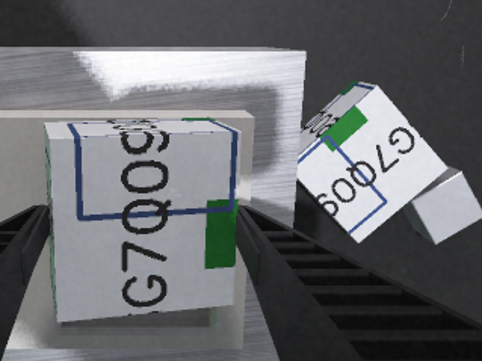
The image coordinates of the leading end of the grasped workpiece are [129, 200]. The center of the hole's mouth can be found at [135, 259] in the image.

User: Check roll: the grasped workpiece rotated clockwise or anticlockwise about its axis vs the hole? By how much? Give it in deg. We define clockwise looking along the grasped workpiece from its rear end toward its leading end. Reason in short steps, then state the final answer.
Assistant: Across its leading end, its midline runs from [47, 205] to [206, 195]
Matched to the hole, that would run from [47, 205] to [206, 195]
So it's rolled about 0°
Answer: 0°
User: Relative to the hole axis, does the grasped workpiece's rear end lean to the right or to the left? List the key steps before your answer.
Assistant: Leading end at [129, 200]
20 mm back along its center line: [142, 219]
If it were straight, that would be at [127, 219]
The difference has a component of 14.3 px to the right
At about 3.46 px/mm, that's 14.3 / 3.46 = 4.1 mm
Its rear end leans asin(4.1 / 20) = 12° that way, so its leading end points to the left
Answer: Right
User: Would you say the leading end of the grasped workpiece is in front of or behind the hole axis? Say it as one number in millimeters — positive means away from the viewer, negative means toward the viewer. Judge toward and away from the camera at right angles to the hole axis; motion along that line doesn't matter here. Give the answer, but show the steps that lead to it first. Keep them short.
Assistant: Leading end at [129, 200], hole at [135, 259]
Gap along the axis ≈ 7.7 mm
Pushed straight in, it lands at [129, 193]
Its miss has a component of 65.7 px toward the viewer
Scale that way ≈ 2.78 px/mm
Offset = 65.7 / 2.78 = 23.6 mm
Answer: -23.6
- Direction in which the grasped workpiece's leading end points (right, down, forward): [-0.21, -0.26, 0.94]
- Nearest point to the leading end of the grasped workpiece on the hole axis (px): [134, 268]
